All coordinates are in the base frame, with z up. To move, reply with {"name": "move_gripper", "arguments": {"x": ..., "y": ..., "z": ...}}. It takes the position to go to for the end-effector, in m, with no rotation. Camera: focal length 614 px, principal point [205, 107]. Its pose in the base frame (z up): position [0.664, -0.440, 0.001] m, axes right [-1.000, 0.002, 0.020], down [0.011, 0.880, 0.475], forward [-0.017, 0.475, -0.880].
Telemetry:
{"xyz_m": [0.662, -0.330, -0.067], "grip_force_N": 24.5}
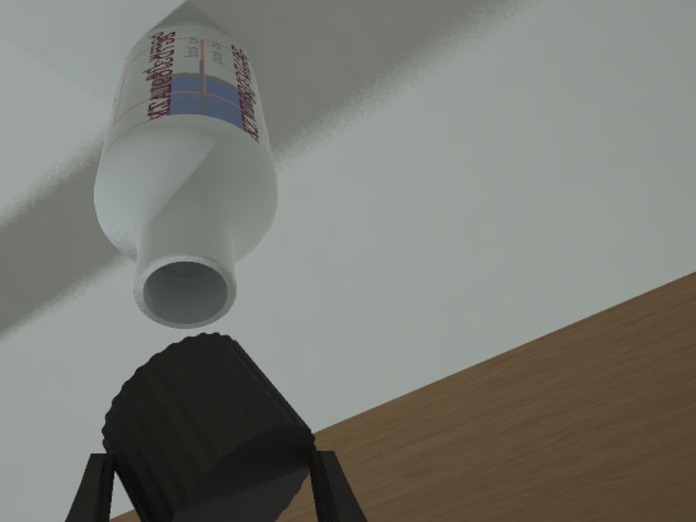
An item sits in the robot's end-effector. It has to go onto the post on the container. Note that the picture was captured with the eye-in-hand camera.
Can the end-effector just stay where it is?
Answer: {"name": "move_gripper", "arguments": {"x": 0.662, "y": -0.330, "z": -0.067}}
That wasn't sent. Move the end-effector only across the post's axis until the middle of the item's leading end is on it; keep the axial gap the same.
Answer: {"name": "move_gripper", "arguments": {"x": 0.661, "y": -0.328, "z": -0.067}}
